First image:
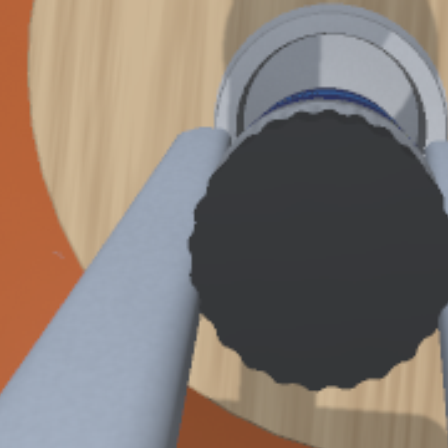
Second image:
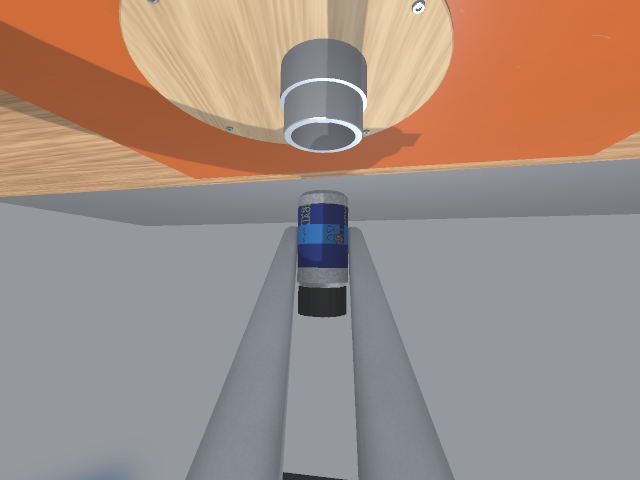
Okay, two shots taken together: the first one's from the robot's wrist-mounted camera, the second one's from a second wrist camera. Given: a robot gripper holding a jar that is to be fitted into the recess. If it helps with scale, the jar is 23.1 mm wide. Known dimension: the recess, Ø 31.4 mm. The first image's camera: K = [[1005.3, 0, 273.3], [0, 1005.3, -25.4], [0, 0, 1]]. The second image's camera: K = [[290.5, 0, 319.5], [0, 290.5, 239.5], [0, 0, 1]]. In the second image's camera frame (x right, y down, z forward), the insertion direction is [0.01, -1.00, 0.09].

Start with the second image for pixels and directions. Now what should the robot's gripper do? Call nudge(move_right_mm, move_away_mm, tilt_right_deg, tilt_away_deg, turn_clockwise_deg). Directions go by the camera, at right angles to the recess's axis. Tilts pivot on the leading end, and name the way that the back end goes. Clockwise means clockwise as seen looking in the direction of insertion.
nudge(-0.3, 3.6, 0, 0, 0)
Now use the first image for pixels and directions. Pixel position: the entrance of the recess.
x=330, y=128
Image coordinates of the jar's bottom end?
x=326, y=172
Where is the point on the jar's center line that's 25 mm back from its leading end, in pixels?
x=324, y=200
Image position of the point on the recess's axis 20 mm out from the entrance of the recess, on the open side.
x=330, y=139
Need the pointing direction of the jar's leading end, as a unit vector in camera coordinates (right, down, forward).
[0.06, 0.07, 1.00]
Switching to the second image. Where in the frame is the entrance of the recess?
x=323, y=137
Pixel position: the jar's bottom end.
x=323, y=195
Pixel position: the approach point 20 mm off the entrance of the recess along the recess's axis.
x=322, y=177
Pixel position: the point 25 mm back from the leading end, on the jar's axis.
x=322, y=248
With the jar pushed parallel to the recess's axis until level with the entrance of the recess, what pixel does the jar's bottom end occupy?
x=323, y=134
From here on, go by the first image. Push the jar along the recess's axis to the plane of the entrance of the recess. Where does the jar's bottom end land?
x=327, y=150
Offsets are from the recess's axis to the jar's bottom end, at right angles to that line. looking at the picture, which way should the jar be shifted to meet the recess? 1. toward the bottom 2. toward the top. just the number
2
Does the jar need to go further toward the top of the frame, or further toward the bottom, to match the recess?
Further toward the top
